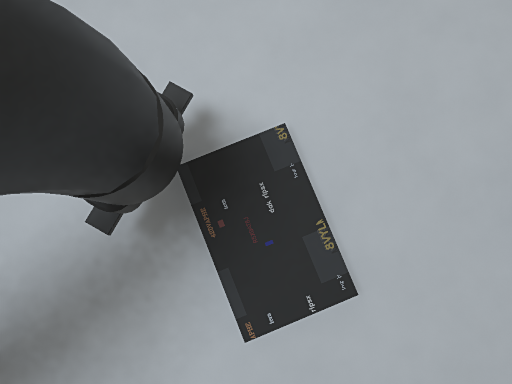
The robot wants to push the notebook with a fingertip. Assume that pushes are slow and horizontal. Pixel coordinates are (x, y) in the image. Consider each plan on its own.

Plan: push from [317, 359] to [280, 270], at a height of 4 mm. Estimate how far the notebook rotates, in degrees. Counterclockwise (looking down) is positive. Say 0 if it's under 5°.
0

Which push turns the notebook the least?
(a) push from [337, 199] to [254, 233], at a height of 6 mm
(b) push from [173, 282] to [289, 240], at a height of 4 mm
(a)

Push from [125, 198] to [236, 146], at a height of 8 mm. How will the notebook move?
It slides, and turns clockwise by about 30° (seen from above).
